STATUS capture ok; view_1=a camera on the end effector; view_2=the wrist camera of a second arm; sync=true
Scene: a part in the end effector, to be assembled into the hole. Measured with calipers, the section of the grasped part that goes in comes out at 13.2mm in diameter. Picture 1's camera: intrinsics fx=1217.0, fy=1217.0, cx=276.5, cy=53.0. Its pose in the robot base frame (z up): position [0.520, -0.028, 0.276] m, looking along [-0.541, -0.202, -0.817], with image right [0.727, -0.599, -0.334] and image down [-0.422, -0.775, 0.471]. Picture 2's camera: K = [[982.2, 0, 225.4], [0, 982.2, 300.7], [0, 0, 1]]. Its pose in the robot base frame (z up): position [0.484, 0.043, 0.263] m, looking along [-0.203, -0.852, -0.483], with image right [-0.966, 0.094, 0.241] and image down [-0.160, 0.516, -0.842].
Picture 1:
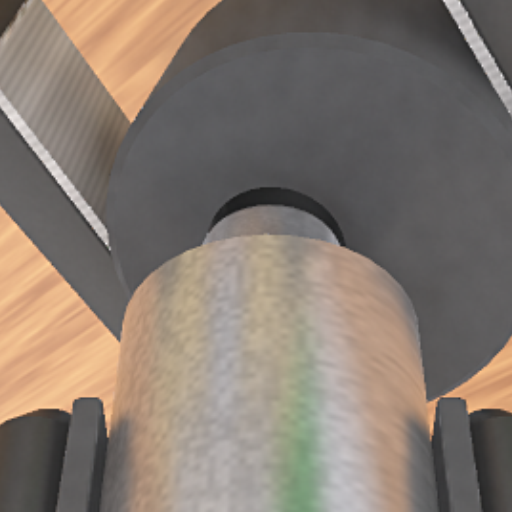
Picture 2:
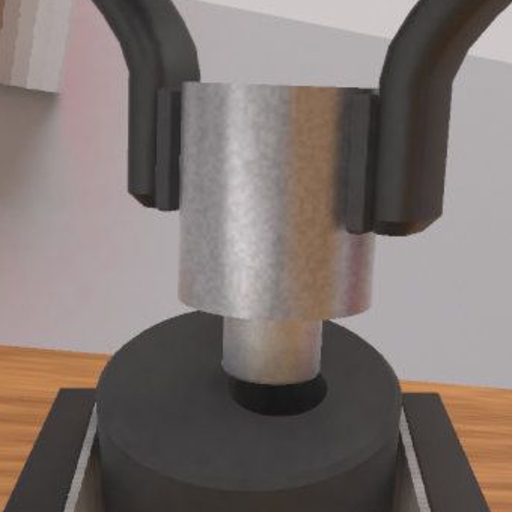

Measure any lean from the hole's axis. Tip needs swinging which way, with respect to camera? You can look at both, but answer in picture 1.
Away from the camera.

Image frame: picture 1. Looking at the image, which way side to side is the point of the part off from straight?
Left

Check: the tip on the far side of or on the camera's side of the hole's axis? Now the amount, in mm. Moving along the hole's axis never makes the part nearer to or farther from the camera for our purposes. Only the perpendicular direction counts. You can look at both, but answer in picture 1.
2 mm to the camera's side

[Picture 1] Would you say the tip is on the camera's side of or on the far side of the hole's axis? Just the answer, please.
Camera's side
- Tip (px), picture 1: (270, 252)
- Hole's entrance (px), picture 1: (276, 250)
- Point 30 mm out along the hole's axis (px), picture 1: (217, 451)
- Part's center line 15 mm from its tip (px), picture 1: (270, 383)
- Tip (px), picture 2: (270, 370)
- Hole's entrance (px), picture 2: (277, 386)
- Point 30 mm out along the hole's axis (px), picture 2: (283, 189)
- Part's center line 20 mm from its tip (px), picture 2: (277, 224)
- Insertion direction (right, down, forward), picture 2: [0.00, 0.86, 0.52]
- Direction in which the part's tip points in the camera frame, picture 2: [-0.03, 0.98, 0.22]
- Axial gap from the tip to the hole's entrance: 4 mm
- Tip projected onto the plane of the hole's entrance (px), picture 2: (270, 392)
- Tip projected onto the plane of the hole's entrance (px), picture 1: (276, 232)

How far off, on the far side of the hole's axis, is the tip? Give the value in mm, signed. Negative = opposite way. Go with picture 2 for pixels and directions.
-2

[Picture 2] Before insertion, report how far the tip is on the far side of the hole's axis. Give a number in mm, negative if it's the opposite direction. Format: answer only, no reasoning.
-2
